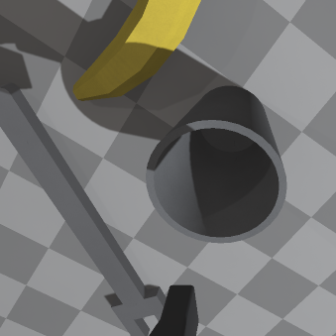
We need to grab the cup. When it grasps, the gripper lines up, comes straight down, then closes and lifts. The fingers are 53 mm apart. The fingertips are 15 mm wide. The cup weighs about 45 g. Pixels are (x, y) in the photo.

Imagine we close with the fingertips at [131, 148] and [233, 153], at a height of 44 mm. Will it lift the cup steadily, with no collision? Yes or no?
Yes
